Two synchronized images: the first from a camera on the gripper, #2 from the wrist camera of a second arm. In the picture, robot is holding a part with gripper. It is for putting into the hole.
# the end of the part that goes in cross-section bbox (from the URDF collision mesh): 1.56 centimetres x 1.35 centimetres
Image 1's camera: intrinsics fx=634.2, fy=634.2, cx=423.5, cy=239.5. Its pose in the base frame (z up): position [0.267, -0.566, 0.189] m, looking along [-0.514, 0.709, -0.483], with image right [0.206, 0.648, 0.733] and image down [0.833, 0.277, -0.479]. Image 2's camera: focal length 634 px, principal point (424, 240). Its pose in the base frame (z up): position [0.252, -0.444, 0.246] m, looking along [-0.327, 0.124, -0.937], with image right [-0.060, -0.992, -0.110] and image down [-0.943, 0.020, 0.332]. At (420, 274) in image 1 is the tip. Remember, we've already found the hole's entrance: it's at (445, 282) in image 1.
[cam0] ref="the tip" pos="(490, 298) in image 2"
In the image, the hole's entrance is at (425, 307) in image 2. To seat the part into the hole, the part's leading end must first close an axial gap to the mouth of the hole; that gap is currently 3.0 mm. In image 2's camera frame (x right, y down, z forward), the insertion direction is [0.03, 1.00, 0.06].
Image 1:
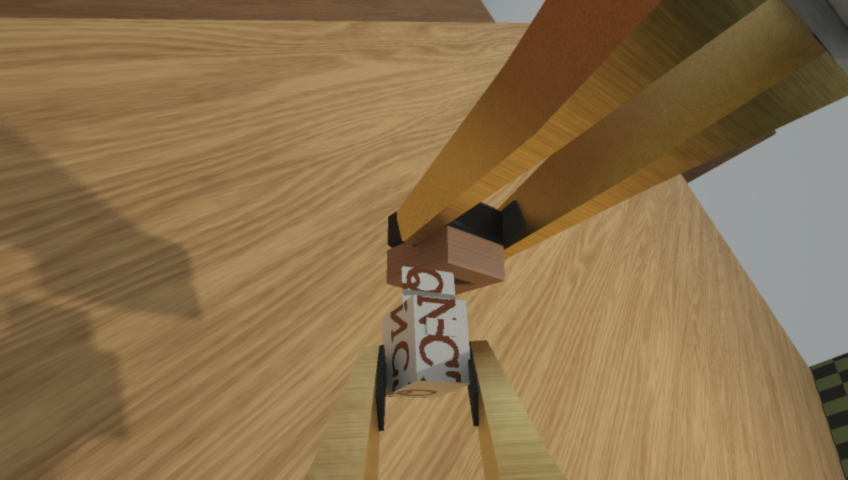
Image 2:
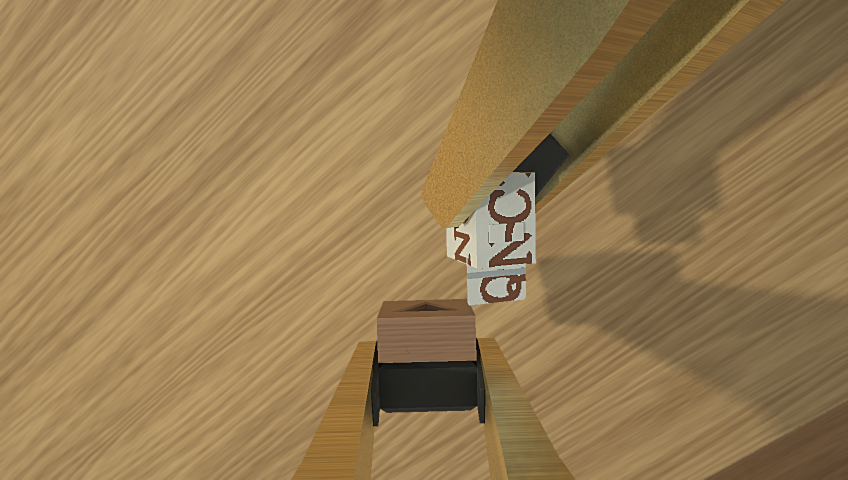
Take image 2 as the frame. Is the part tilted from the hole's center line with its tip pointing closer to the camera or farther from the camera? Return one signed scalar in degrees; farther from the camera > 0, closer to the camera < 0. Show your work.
If it were straight, the part would be seen about 81° from end-on
It's seen about 77° from end-on
Its back end leans 81 - 77 = 4° closer to the camera, so its tip points farther from the camera
So: 4

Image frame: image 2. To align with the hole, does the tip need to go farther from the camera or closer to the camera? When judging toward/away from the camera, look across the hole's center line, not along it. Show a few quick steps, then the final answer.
Image 2: tip at (490, 298), hole at (425, 307)
Image 1: tip at (420, 274), hole at (445, 282)
Let g be the gap along the axis, d the offset away from image 2's camera, and s the offset to the right in image 2
s ≈ 16.6 mm
In image 2 it looks 1.8 mm out along the axis: 0.99 g + 0.16 d - 0.01 s = 1.8
In image 1 it looks -6.7 mm across the axis (right is positive): -0.74 d - 0.68 s = -6.7
Solving: g = 3.0 mm, d = -6.2 mm
So: Farther

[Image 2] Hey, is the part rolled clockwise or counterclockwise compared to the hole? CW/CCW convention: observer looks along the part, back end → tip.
Counterclockwise
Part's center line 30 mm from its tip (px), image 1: (426, 384)
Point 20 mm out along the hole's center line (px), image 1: (445, 348)
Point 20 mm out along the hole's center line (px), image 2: (423, 232)
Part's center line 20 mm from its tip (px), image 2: (488, 220)
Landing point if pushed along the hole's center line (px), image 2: (490, 310)
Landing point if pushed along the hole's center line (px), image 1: (421, 264)
